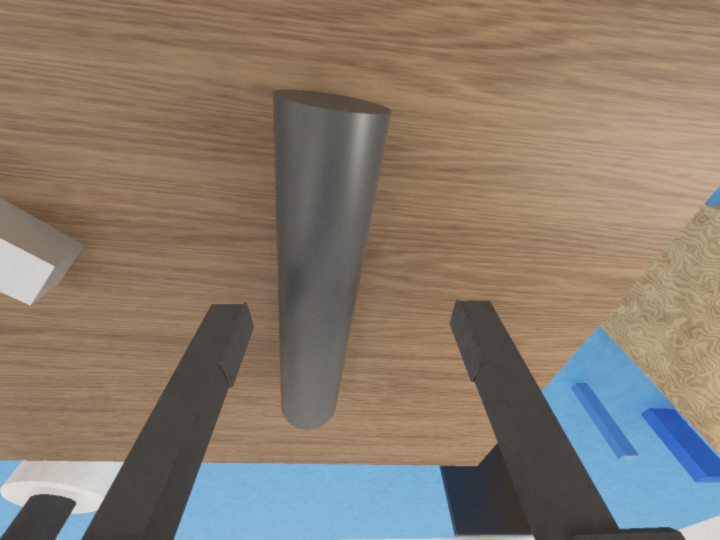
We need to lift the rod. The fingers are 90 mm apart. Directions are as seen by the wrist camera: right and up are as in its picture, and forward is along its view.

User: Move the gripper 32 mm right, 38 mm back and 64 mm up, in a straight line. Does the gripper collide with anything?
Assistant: Yes.
